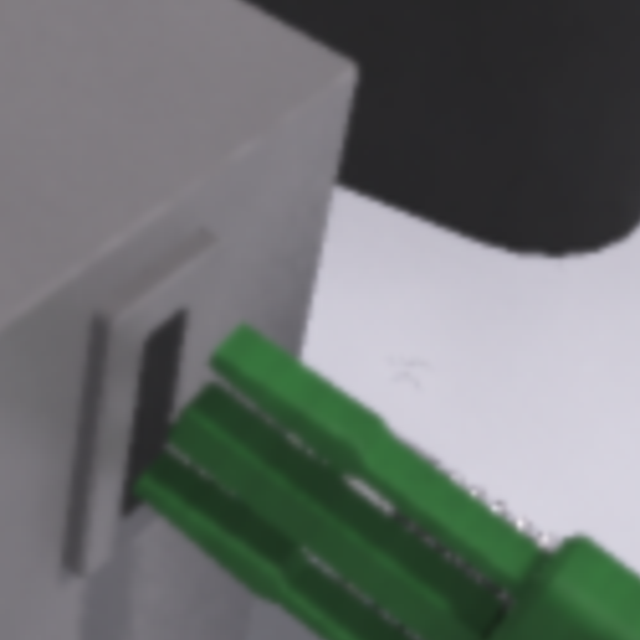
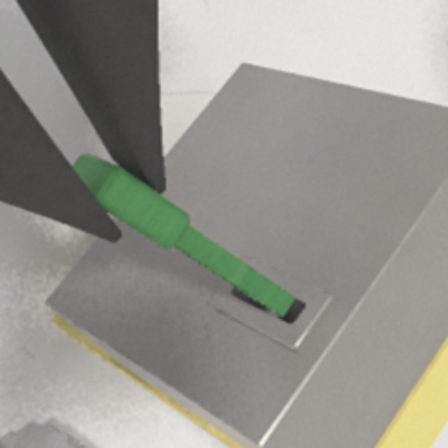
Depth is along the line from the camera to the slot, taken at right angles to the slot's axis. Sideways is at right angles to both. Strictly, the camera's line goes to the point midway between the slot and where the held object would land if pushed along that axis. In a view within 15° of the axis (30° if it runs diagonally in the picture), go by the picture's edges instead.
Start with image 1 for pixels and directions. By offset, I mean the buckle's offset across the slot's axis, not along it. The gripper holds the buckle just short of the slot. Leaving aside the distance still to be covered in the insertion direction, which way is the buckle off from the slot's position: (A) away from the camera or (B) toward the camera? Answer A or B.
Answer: B

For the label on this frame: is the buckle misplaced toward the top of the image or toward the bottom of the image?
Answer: Top

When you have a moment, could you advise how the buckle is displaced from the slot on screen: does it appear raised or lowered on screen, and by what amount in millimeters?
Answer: Raised, 1.9 mm

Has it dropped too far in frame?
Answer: No

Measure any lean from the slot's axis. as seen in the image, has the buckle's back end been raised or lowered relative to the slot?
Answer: it's been lowered.

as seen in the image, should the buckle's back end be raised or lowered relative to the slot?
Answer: it should be raised.

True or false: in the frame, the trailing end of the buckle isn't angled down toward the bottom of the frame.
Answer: False

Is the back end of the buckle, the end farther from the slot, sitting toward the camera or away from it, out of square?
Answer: Away from it
